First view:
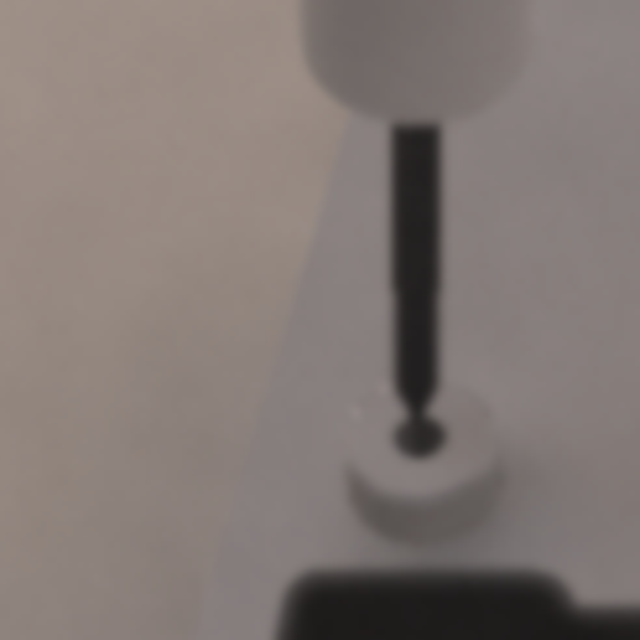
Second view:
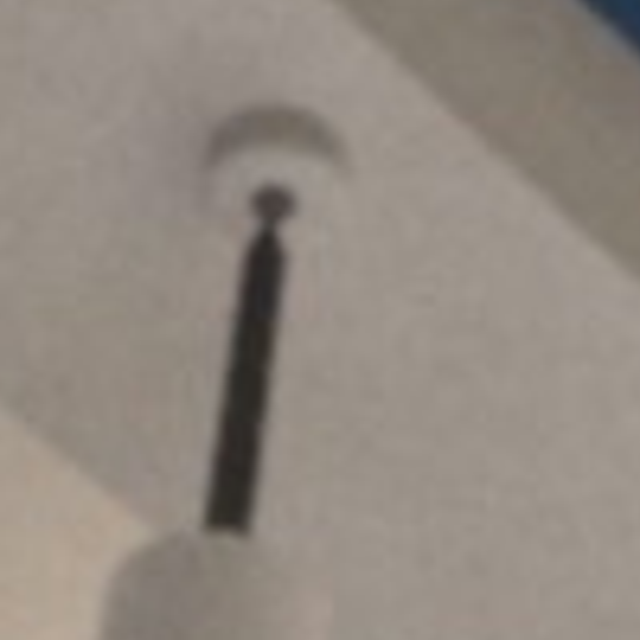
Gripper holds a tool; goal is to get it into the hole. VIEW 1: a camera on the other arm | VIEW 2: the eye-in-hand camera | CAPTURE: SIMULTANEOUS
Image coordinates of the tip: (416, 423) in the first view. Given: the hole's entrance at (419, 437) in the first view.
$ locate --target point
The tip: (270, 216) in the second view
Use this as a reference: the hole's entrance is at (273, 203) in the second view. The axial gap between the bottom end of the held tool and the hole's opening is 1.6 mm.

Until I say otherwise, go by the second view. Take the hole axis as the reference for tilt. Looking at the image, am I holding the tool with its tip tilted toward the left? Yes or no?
No
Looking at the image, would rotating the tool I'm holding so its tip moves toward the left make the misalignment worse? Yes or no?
No
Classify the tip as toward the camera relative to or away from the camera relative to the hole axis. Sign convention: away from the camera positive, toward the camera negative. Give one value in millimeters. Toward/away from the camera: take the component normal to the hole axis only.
0
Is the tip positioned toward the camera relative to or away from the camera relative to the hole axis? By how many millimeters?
0 mm
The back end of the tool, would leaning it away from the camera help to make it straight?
No
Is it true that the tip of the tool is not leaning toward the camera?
No
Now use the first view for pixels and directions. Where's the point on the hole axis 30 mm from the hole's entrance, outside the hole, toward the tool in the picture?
(373, 90)
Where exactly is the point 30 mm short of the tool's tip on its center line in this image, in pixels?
(416, 67)
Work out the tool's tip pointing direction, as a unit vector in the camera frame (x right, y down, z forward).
[-0.05, 0.58, 0.81]
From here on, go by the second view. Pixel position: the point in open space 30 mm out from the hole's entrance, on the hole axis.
(245, 531)
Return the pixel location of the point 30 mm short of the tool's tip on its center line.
(220, 573)
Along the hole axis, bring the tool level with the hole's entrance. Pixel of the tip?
(271, 201)
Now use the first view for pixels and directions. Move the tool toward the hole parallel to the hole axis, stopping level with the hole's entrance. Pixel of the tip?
(418, 439)
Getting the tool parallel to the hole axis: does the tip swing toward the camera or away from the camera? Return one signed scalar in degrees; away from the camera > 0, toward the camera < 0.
0.1
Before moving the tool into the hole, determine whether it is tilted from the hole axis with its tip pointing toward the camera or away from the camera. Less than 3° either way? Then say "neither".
neither
